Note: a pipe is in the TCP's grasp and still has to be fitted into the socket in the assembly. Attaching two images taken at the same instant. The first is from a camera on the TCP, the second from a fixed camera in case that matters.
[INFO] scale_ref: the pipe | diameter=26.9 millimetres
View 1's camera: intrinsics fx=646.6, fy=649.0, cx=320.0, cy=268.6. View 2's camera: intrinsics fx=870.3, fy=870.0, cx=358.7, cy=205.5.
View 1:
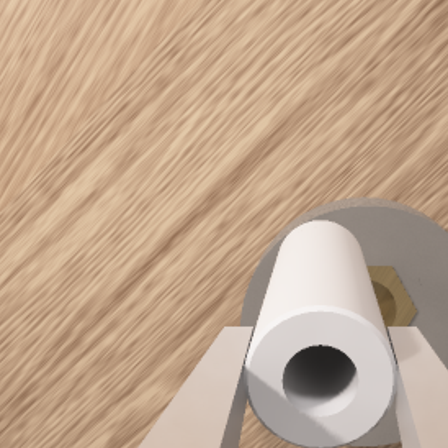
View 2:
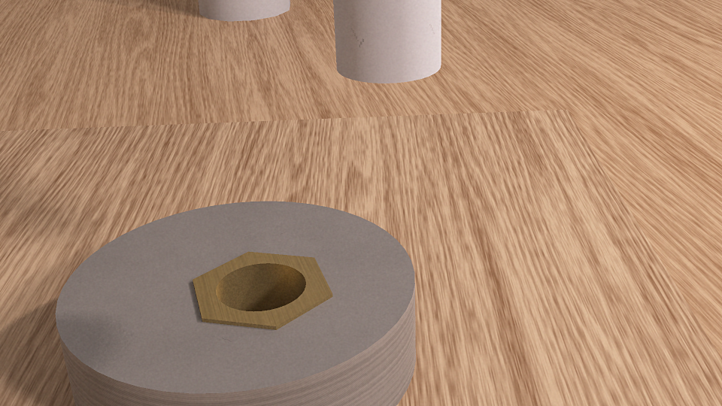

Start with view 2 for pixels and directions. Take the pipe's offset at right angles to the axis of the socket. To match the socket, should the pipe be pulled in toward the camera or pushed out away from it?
Pushed out
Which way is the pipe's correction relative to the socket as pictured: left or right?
Left
